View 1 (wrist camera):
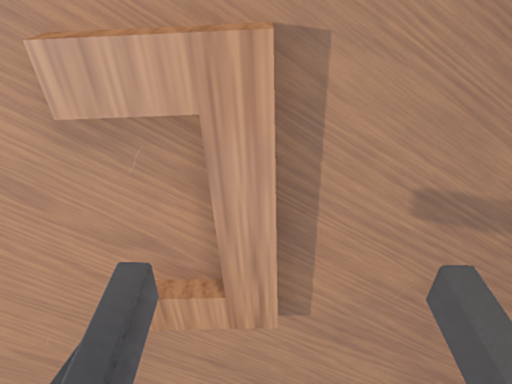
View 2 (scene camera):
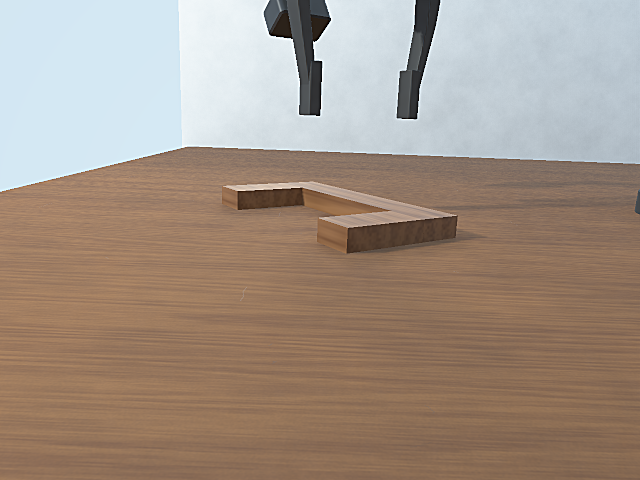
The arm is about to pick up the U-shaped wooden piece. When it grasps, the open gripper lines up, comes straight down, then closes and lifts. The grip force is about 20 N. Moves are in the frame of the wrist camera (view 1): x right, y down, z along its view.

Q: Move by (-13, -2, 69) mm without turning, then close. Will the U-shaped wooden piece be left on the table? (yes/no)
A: no

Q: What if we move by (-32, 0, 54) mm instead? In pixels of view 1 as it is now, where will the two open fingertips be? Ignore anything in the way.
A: (117, 248) and (294, 250)

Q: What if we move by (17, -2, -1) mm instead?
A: (216, 273) and (494, 275)

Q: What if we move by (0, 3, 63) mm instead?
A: (195, 252) and (361, 253)

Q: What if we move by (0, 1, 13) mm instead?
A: (168, 272) and (409, 274)

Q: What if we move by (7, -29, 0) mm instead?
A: (181, 178) and (457, 180)

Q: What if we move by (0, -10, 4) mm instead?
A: (160, 242) and (423, 244)

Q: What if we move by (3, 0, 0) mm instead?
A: (167, 280) and (443, 283)
